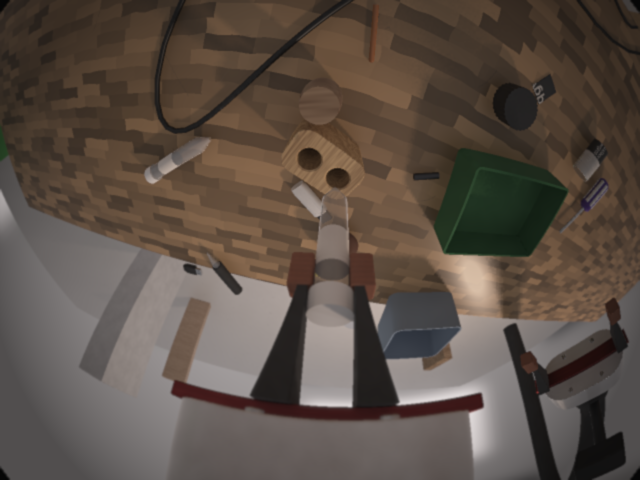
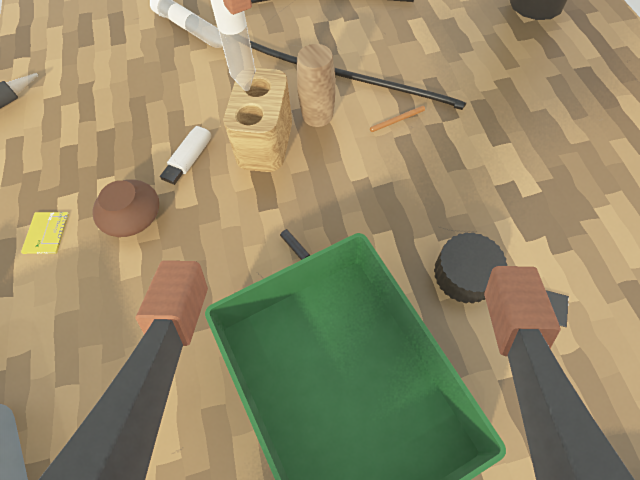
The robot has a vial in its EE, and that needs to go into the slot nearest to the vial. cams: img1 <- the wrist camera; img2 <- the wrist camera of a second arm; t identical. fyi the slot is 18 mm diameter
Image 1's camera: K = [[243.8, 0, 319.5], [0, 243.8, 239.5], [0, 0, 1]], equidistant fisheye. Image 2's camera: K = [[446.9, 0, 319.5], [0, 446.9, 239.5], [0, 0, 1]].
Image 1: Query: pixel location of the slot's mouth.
[337, 179]
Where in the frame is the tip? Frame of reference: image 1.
[334, 190]
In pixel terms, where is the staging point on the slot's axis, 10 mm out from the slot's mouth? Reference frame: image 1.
[337, 185]
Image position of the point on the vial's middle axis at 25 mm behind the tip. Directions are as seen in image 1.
[334, 212]
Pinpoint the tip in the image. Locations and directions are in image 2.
[246, 88]
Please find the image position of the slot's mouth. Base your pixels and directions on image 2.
[249, 114]
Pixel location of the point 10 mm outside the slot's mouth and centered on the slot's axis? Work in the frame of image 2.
[246, 103]
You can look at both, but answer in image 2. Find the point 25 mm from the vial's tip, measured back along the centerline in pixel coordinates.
[239, 56]
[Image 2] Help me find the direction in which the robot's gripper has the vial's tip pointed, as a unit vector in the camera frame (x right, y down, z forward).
[0.03, 0.46, 0.89]
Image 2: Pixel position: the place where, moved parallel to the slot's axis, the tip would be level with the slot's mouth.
[251, 111]
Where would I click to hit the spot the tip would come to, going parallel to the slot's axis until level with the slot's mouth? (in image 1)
[335, 176]
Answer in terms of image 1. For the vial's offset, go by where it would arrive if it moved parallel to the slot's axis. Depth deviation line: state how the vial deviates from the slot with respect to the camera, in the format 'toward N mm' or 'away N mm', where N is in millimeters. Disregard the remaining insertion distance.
toward 2.5 mm
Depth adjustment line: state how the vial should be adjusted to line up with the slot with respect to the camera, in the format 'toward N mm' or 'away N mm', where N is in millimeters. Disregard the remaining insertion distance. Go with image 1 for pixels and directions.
away 2.5 mm
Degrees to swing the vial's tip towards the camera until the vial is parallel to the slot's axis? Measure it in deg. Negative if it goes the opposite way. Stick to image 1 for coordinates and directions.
0.0
